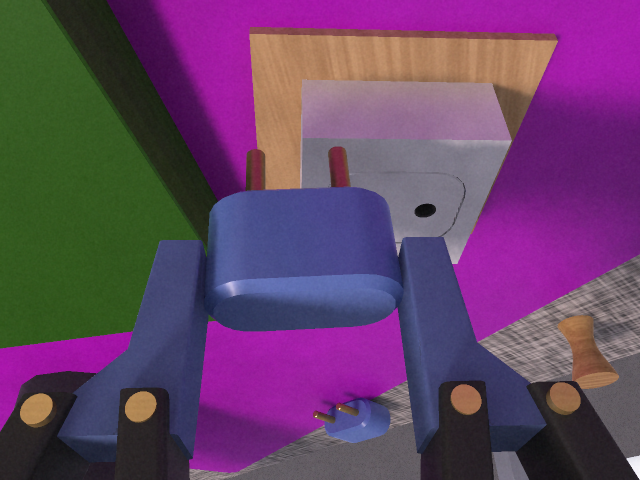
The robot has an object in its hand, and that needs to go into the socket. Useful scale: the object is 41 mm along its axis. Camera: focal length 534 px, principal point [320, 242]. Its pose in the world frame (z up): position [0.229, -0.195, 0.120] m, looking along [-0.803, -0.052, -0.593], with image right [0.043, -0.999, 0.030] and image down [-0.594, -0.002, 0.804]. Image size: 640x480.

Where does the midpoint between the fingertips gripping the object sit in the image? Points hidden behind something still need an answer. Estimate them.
[303, 260]
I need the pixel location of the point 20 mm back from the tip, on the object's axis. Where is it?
[300, 221]
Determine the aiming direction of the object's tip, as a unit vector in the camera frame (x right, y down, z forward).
[-0.07, -0.82, 0.57]
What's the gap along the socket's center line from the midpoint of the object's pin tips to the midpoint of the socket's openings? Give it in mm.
4.0 mm
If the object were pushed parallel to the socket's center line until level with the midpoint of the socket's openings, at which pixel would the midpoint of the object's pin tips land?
[296, 141]
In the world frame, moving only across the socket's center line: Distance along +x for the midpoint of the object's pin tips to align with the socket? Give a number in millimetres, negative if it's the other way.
-25.6
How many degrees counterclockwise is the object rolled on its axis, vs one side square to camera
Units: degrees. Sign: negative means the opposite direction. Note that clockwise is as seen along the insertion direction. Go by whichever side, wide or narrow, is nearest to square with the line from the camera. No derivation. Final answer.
-1
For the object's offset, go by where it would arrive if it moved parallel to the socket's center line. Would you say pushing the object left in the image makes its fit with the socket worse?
Yes
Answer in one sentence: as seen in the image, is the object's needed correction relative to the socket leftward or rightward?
Its needed correction is rightward.
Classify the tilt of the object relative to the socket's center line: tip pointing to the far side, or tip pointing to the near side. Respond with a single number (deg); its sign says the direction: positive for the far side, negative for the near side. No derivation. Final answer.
-2
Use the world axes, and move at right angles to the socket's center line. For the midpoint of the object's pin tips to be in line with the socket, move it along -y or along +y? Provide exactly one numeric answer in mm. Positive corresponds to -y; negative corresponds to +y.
26.8
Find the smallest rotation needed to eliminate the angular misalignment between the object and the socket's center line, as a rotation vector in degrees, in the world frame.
[-2, 2, 0]
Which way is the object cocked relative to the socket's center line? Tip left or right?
Left
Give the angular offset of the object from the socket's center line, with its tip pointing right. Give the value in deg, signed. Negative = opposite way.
-2
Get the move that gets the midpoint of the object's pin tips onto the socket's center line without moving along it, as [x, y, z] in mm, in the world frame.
[-25.6, -26.8, 0.0]
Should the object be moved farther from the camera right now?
Yes
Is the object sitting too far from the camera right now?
No
